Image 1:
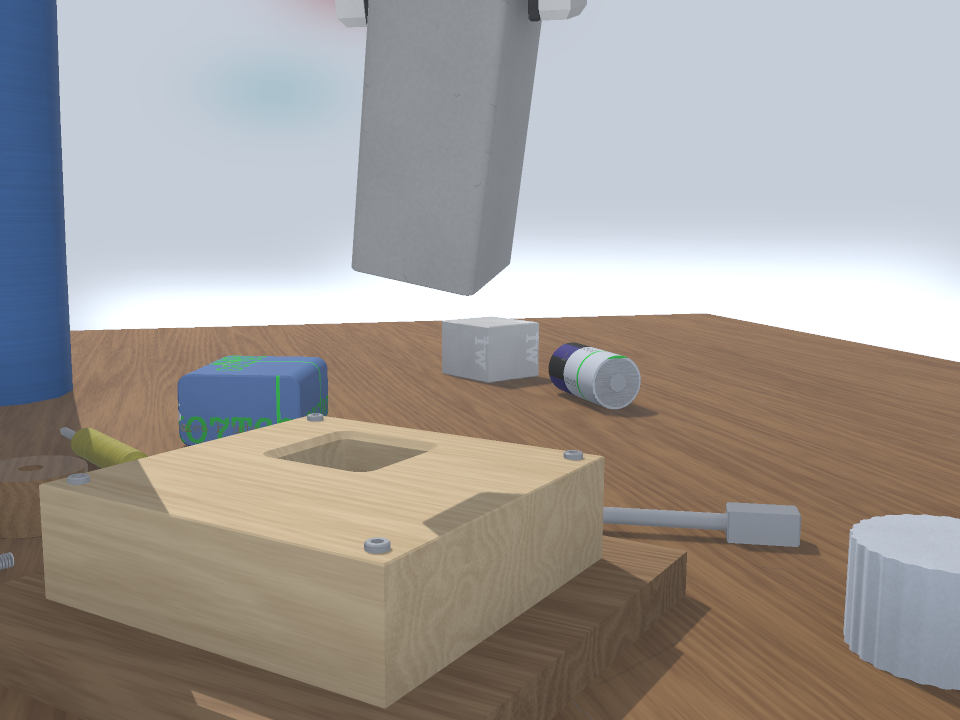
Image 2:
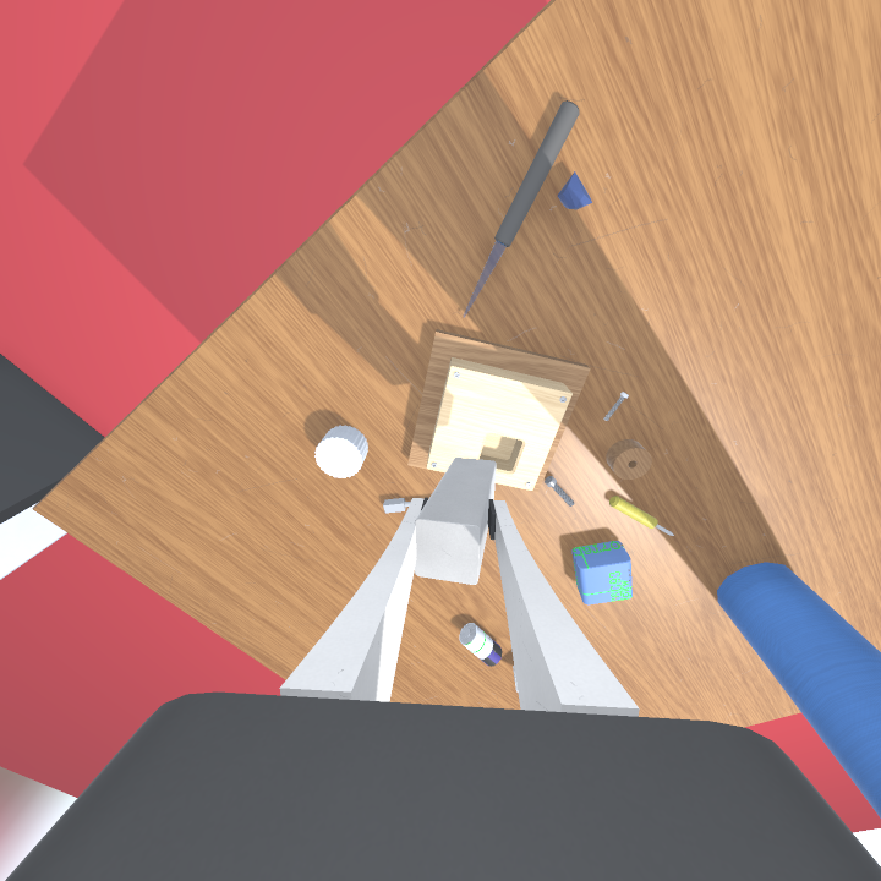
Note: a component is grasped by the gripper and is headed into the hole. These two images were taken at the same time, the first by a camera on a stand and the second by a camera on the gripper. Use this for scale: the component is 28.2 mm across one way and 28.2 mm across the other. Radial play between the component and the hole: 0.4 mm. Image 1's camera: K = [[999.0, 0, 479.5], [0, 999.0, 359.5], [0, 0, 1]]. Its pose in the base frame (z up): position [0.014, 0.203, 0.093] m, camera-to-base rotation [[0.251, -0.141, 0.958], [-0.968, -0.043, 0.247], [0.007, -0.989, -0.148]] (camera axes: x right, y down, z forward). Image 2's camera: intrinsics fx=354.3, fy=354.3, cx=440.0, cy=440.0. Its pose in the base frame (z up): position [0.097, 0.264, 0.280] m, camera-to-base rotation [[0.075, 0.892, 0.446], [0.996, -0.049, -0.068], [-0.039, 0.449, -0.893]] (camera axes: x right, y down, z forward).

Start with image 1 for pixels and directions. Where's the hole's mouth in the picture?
(352, 449)
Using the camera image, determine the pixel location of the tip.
(433, 266)
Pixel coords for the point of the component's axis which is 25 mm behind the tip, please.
(444, 154)
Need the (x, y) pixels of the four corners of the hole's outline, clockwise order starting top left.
(266, 454), (344, 431), (436, 445), (363, 471)
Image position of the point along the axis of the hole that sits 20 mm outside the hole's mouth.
(351, 367)
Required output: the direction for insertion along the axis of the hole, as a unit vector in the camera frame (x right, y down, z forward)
[-0.01, 0.99, 0.15]
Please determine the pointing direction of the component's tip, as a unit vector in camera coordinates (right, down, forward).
[-0.11, 0.91, 0.39]
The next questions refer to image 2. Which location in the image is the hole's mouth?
(500, 454)
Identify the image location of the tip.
(473, 479)
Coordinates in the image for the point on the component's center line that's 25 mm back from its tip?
(468, 493)
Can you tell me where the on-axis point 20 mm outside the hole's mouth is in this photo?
(503, 467)
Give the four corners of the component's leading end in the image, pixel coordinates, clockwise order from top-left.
(453, 457), (496, 460), (494, 501), (452, 496)
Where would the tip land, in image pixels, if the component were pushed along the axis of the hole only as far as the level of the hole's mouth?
(471, 447)
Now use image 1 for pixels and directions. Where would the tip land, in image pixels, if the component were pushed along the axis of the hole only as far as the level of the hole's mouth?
(433, 462)
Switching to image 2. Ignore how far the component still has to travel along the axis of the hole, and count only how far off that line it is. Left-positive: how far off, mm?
21.3 mm
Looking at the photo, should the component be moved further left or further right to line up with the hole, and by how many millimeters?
Further right, 21.3 mm
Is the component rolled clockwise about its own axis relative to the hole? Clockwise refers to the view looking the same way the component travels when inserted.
no
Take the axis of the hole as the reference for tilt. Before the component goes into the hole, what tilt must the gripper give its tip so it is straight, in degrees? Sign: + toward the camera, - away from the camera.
+14°
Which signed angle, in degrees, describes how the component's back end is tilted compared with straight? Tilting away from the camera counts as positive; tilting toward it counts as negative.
-14°
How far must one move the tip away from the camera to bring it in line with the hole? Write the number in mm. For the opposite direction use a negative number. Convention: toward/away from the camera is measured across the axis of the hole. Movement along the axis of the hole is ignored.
9.5
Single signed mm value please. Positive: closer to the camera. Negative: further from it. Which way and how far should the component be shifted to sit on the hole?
-9.5
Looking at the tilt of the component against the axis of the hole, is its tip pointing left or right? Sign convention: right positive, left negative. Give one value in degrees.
8
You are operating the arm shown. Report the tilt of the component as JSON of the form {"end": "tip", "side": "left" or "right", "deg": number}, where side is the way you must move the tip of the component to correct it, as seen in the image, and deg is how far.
{"end": "tip", "side": "left", "deg": 8}
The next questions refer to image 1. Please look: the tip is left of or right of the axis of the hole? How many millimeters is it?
18.7 mm right
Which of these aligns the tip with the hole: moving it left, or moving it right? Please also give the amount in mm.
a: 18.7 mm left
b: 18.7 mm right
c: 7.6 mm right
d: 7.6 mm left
a
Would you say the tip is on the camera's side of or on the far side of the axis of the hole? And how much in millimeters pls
13.9 mm to the camera's side
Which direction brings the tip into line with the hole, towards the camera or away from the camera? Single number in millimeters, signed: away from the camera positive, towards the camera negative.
13.9
